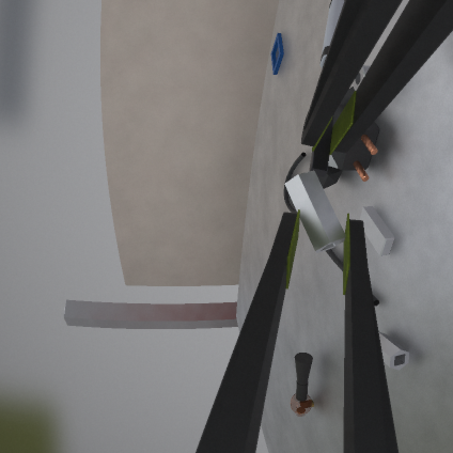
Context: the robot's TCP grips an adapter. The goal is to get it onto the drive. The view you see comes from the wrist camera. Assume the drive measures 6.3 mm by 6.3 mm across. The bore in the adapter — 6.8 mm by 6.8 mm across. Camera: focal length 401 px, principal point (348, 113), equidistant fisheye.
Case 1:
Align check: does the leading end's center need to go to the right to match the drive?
yes

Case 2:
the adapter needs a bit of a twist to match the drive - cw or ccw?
ccw

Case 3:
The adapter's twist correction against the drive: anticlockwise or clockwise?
The twist correction is anticlockwise.

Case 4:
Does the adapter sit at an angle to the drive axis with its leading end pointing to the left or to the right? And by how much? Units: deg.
31 deg left

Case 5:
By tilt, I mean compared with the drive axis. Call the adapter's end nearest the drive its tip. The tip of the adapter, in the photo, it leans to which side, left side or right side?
left

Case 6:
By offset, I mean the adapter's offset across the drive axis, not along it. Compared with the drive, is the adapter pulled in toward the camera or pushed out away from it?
Pulled in
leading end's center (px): (300, 179)
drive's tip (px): (318, 172)
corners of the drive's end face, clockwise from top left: (311, 168), (327, 171), (323, 177), (308, 174)
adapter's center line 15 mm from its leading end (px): (316, 214)
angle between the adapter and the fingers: 52 deg
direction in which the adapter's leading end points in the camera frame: [-0.43, -0.80, 0.41]
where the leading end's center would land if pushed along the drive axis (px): (302, 167)
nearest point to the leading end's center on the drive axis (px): (316, 185)
